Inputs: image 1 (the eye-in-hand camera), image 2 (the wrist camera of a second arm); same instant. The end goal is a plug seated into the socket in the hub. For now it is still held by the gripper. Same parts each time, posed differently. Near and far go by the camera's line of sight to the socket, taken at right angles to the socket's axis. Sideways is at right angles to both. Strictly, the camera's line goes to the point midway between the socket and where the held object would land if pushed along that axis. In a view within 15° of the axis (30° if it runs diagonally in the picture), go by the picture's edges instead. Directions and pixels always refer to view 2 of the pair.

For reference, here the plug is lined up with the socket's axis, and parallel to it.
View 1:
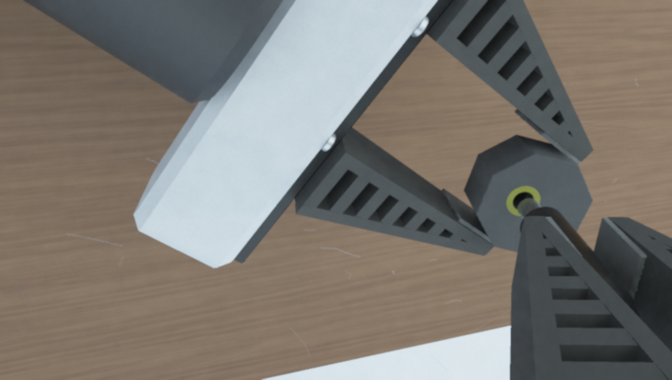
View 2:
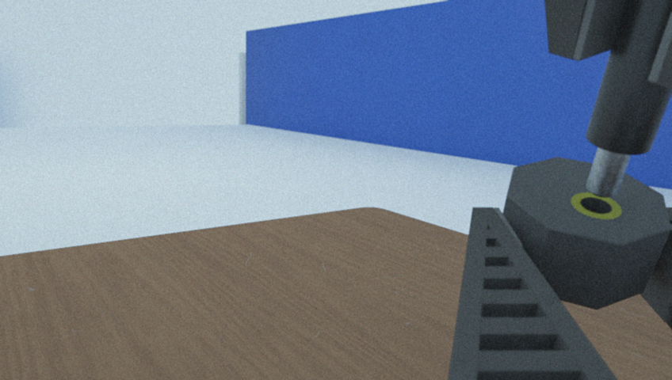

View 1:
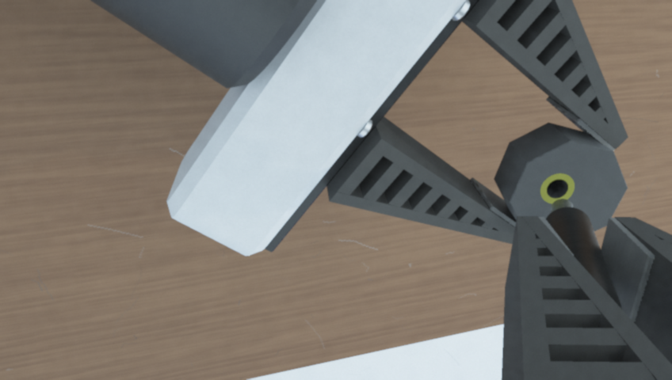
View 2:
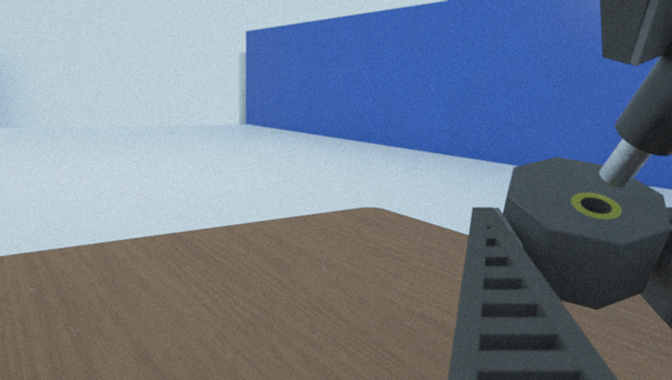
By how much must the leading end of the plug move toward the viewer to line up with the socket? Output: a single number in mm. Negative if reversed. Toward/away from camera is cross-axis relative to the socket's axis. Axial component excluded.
2.9

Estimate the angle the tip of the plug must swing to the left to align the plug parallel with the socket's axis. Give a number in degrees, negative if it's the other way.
-14

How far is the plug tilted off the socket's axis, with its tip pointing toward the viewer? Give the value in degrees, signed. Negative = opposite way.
-5

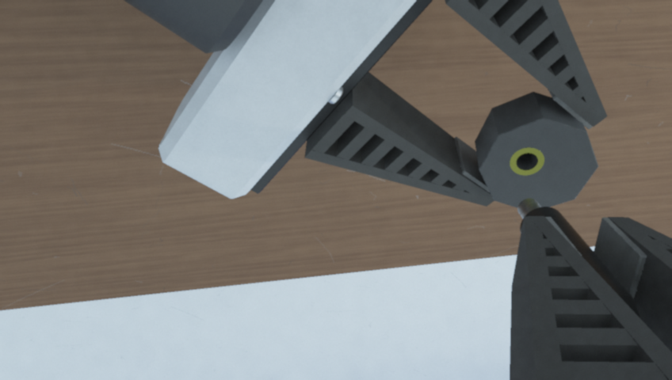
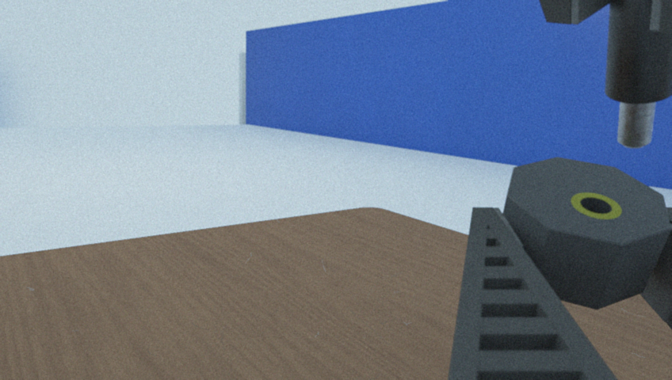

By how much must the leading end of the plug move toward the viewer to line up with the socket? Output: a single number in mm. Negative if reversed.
6.2

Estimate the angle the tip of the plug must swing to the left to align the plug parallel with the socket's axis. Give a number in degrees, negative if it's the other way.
11

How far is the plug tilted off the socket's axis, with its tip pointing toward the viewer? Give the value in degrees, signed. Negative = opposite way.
-9

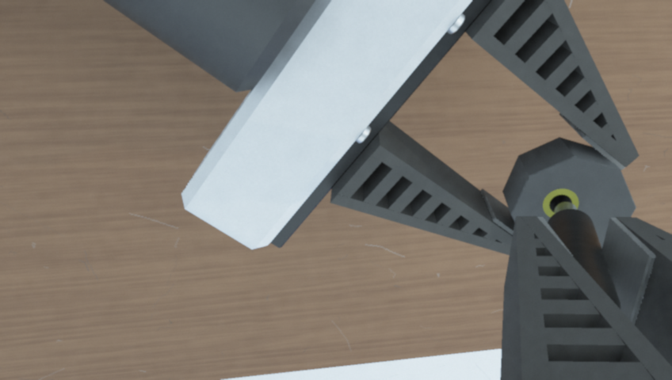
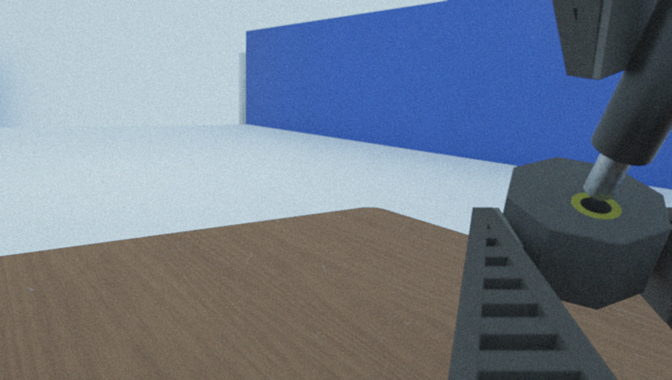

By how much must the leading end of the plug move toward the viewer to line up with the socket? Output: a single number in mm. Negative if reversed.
1.1

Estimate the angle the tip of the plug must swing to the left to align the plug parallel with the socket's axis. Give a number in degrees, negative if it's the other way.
-8

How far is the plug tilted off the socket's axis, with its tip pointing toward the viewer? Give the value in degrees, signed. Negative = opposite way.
-4

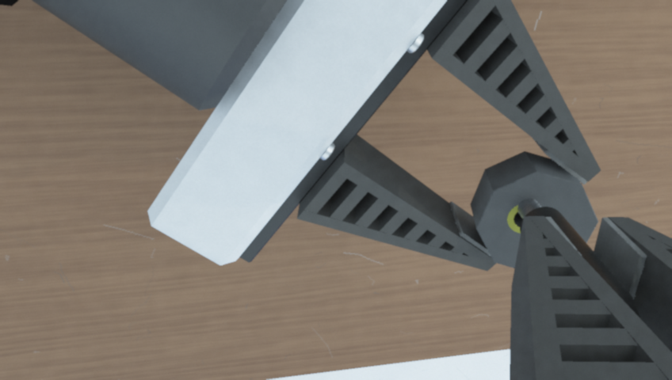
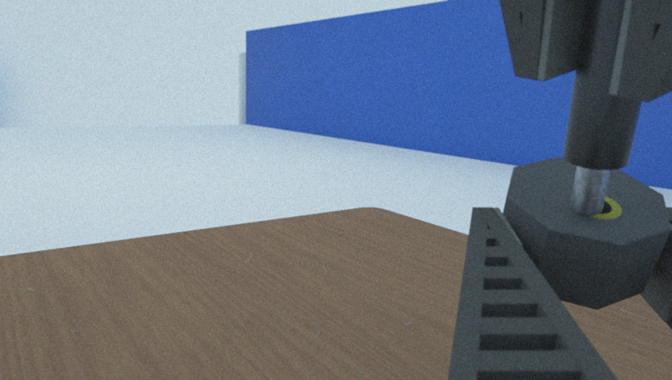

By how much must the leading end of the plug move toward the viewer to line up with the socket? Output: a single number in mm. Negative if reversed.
-3.6

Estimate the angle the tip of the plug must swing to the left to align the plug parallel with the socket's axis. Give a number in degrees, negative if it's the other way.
6

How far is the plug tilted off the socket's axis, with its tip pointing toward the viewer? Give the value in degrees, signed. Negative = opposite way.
3

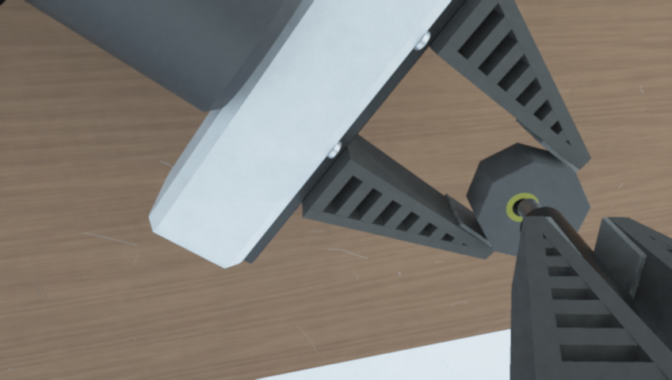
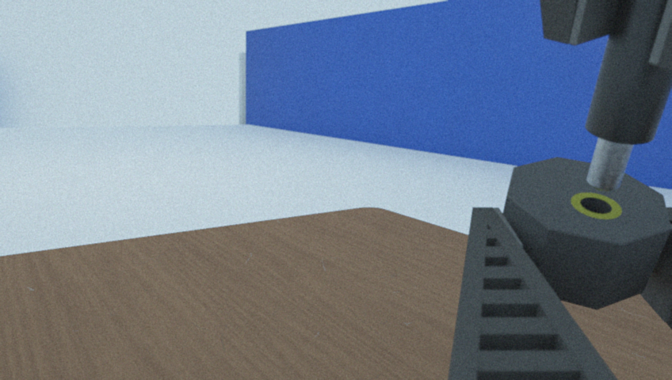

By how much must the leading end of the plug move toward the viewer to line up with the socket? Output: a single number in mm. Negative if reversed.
-3.8

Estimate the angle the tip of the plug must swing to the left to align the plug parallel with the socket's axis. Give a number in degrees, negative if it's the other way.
1

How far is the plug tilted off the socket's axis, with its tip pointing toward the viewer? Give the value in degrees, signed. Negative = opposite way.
0
